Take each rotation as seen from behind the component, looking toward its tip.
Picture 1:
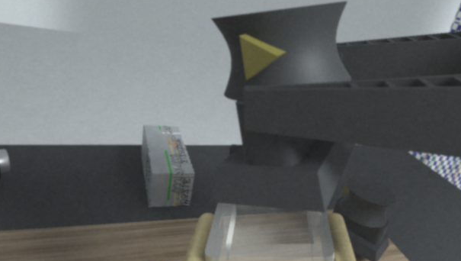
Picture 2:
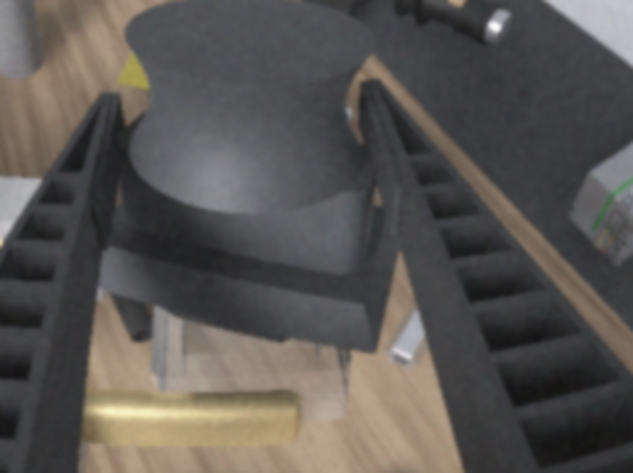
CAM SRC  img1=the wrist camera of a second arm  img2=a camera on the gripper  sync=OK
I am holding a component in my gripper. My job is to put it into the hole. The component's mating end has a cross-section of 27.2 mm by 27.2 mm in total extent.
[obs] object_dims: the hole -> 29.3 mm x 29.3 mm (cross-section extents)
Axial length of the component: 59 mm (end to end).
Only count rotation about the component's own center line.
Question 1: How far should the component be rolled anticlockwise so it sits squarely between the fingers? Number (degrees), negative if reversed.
20

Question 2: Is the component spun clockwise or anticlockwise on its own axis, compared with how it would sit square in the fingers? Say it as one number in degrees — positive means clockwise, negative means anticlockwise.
20
